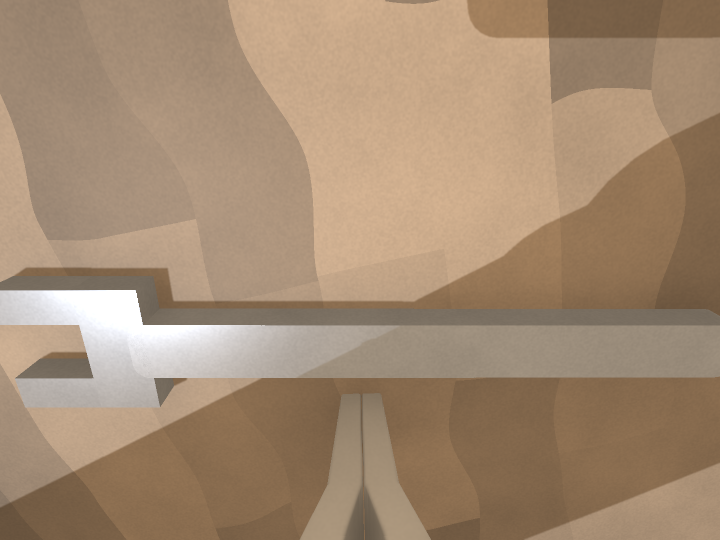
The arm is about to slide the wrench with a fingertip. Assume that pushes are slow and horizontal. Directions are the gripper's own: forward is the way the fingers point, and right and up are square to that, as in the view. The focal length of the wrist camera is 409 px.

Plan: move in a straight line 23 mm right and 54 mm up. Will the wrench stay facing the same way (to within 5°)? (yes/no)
no
